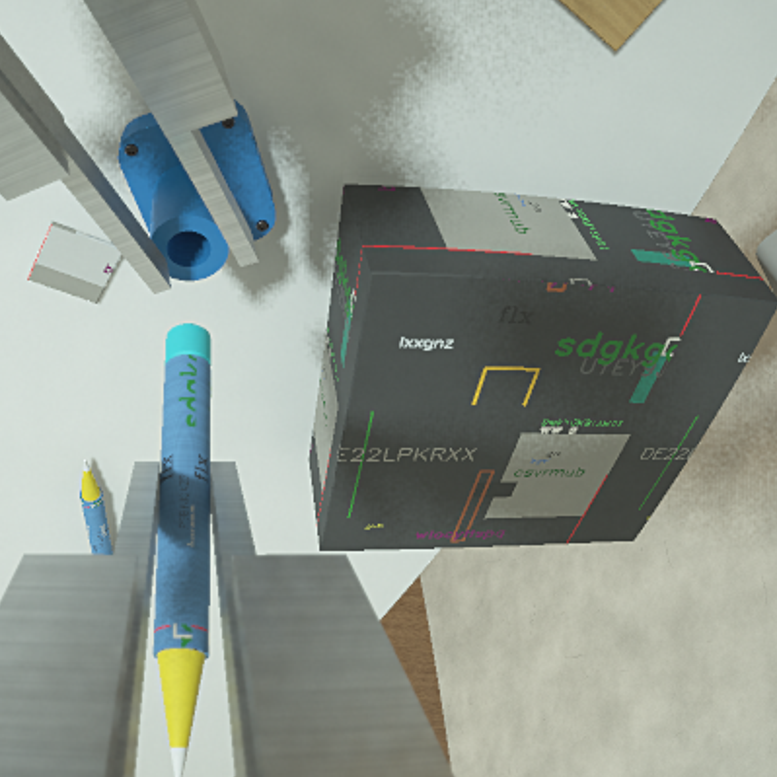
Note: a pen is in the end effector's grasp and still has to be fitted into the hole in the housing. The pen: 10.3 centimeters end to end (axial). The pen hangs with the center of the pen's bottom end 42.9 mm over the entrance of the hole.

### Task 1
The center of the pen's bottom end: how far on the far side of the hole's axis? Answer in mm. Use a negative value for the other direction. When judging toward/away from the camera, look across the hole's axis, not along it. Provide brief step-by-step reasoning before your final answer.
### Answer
Leading end at [188, 335], hole at [188, 249]
Gap along the axis ≈ 42.9 mm
Pushed straight in, it lands at [188, 237]
Its miss has a component of 12.1 px to the near side
Scale that way ≈ 2.9 px/mm
Offset = 12.1 / 2.9 = 4.2 mm
So: -4.2
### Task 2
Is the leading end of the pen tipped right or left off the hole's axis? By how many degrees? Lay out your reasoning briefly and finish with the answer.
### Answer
Leading end at [188, 335]
50 mm back along its center line: [184, 522]
If it were straight, that would be at [187, 501]
The difference has a component of 3.5 px left
At about 4.99 px/mm, that's 3.5 / 4.99 = 0.7 mm
Its back end leans asin(0.7 / 50) = 1° that way, so its leading end points right
So: 1 deg right
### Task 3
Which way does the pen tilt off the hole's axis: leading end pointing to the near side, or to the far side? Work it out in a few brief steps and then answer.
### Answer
If it were straight, the pen would be seen about 40° from end-on
It's seen about 49° from end-on
Its back end leans 49 - 40 = 9° to the far side, so its leading end points to the near side
So: Near side
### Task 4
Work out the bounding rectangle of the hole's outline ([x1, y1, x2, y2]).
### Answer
[166, 231, 210, 267]
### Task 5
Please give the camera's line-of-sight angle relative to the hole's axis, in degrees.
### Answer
34
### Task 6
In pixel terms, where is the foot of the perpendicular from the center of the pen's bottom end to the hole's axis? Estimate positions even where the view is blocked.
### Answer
[188, 348]
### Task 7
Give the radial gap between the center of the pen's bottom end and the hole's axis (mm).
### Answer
4.2
